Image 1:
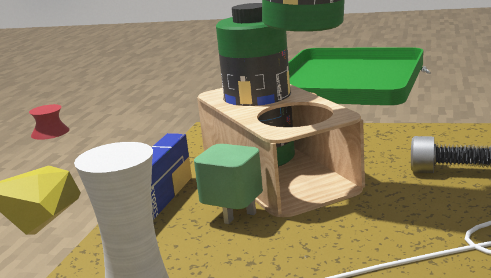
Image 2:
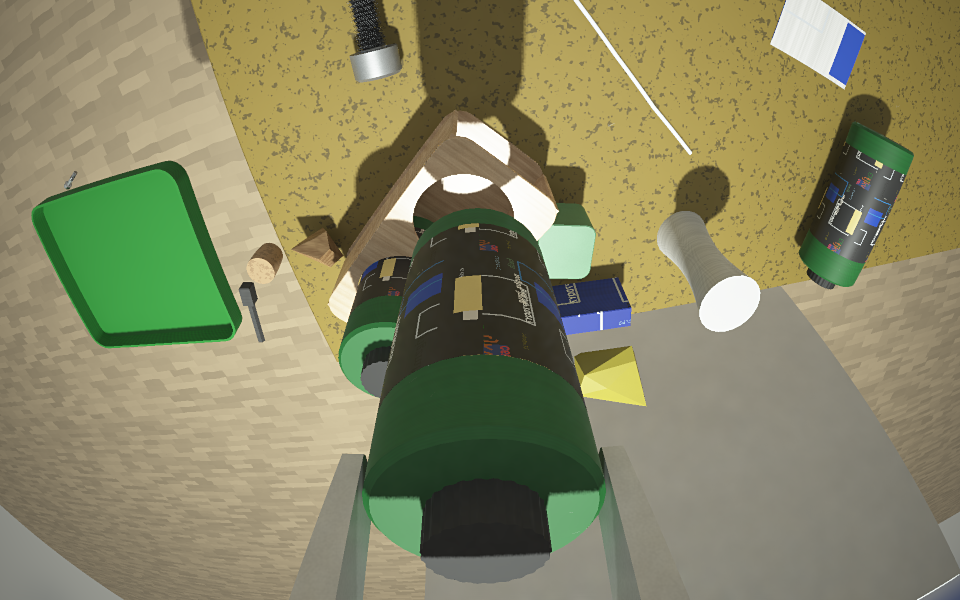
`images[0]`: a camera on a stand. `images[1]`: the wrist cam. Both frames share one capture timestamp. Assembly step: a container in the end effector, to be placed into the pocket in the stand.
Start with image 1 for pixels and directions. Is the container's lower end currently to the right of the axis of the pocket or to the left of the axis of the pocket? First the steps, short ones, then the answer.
Leading end at [302, 22], pocket at [295, 113]
Gap along the axis ≈ 76.1 mm
Pushed straight in, it lands at [308, 118]
Its miss has a component of 13.0 px to the right
Scale that way ≈ 1.25 px/mm
Offset = 13.0 / 1.25 = 10.4 mm
Answer: right
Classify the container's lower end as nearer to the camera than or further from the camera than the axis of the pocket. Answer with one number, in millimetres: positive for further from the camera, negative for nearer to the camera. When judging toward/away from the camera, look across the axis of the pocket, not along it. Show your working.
Image 1: leading end at [302, 22], pocket at [295, 113]
Image 2: leading end at [477, 268], pocket at [463, 221]
Let g be the gap along the axis, d the offset away from image 1's camera, and s the offset to the right in image 1
s ≈ 10.4 mm
In image 1 it looks 68.0 mm out along the axis: 0.95 g + 0.33 d = 68.0
In image 2 it looks 6.6 mm across the axis (right is positive): -0.91 d - 0.42 s = 6.6
Solving: g = 75.8 mm, d = -12.1 mm
Answer: -12.1
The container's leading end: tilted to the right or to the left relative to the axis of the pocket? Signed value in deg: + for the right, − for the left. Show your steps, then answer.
Leading end at [302, 22]
10 mm back along its center line: [302, 9]
If it were straight, that would be at [301, 9]
The difference has a component of 1.1 px to the right
At about 1.35 px/mm, that's 1.1 / 1.35 = 0.8 mm
Its back end leans asin(0.8 / 10) = 5° that way, so its leading end points to the left
Answer: -5
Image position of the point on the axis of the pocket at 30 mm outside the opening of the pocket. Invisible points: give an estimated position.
[292, 78]
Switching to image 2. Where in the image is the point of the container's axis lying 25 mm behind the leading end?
[478, 296]
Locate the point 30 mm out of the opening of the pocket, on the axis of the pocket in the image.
[463, 246]
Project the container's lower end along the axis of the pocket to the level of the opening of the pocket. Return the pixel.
[475, 200]
